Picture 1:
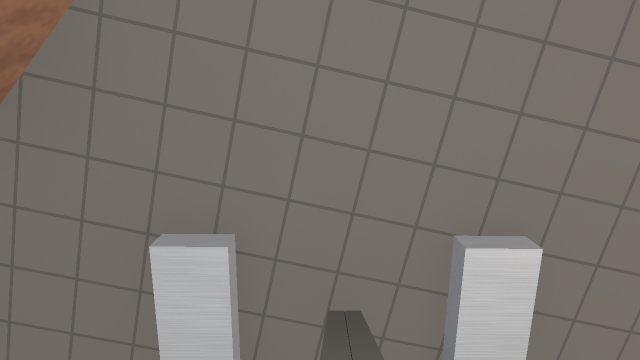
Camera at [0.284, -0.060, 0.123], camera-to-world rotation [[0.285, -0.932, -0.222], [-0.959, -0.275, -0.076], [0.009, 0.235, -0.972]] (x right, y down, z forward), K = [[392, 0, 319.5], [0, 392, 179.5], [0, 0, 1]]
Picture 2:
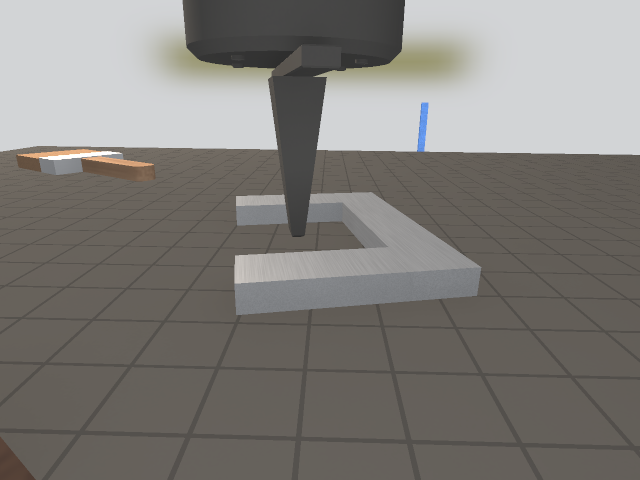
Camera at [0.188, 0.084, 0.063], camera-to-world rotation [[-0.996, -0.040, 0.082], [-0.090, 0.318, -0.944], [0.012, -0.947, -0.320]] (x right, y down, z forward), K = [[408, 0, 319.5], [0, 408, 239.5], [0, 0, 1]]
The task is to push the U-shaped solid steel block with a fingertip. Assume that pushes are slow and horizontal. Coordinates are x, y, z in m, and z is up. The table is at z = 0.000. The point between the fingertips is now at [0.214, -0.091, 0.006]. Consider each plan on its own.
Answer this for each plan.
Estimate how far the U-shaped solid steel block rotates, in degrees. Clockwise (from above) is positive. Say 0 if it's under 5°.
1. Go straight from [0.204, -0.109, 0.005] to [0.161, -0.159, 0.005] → 23
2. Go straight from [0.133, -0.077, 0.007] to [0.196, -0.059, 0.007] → 30
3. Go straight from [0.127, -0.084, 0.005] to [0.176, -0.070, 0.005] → 16
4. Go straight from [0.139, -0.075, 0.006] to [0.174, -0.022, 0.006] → 19
